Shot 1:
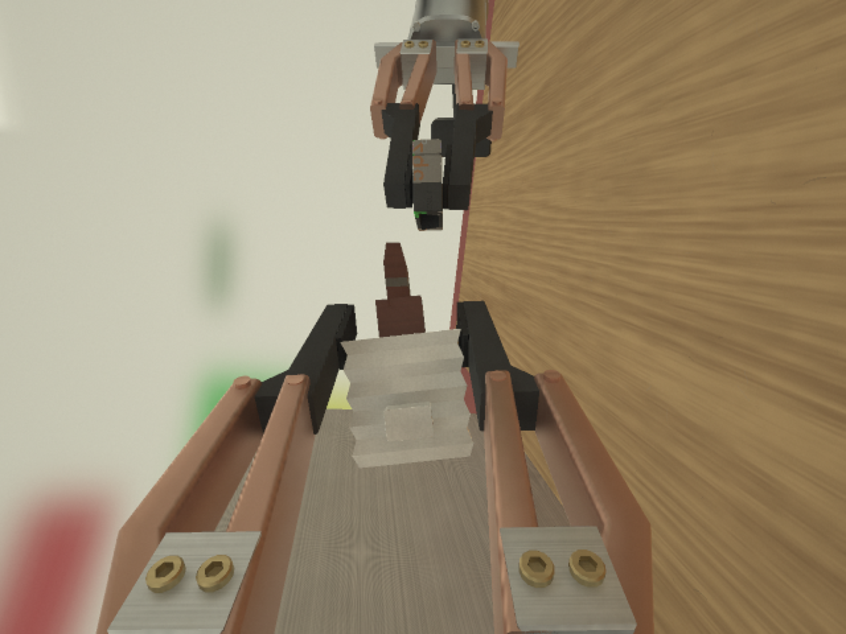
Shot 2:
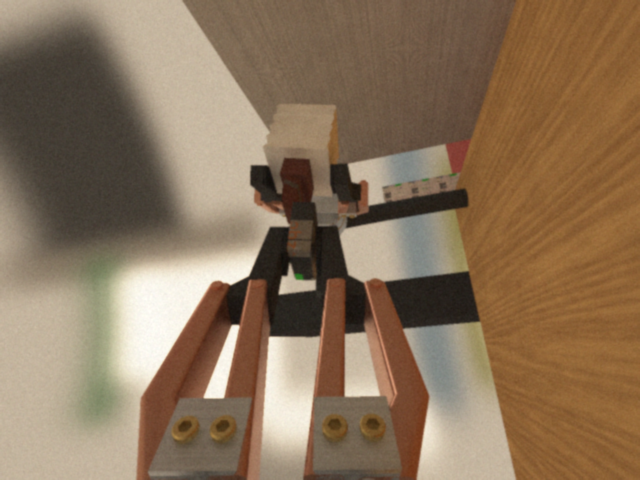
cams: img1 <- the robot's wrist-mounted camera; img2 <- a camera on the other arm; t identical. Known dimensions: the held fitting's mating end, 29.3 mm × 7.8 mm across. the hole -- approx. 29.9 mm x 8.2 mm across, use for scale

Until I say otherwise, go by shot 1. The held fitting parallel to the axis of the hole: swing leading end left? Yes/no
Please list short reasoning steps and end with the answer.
Leading end at (394, 246)
50 mm back along its center line: (408, 371)
If it were straight, that would be at (397, 372)
The difference has a component of 11.1 px right
At about 2.52 px/mm, that's 11.1 / 2.52 = 4.4 mm
Its rear end leans asin(4.4 / 50) = 5° that way, so its leading end points left
Answer: no
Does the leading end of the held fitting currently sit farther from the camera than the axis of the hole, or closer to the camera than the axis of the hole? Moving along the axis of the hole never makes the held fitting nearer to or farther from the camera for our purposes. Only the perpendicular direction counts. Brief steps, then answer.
Shot 1: leading end at (394, 246), hole at (429, 222)
Shot 2: leading end at (289, 216), hole at (307, 219)
Let g be the gap along the axis, d the offset away from shot 1's camera, and s the offset to the right in shot 1
s ≈ -14.7 mm
In shot 1 it looks 9.3 mm out along the axis: 0.97 g + 0.24 d + 0.01 s = 9.3
In shot 2 it looks 1.2 mm out along the axis: 0.83 g + 0.55 d + 0.12 s = 1.2
Solving: g = 13.4 mm, d = -14.9 mm
Answer: closer
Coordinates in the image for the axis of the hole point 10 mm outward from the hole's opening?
(429, 244)
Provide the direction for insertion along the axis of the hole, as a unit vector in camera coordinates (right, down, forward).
[-0.02, -1.00, 0.03]
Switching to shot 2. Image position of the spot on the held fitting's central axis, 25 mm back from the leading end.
(296, 185)
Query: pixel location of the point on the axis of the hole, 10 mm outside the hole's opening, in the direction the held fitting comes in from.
(308, 205)
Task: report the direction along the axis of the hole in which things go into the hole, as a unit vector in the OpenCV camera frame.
[-0.07, 0.86, -0.51]
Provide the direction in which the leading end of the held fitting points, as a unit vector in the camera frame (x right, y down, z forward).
[-0.15, 0.85, -0.50]
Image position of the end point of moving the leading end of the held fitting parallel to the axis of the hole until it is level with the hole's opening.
(286, 234)
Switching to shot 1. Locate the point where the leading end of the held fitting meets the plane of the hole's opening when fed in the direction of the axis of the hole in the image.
(394, 213)
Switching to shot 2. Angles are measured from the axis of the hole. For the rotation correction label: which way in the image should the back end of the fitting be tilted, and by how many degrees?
Left, 5°
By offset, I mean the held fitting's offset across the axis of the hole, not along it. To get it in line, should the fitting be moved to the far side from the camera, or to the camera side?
To the camera side, 18.3 mm.
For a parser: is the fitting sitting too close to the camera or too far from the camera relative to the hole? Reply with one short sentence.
It is too far from the camera.
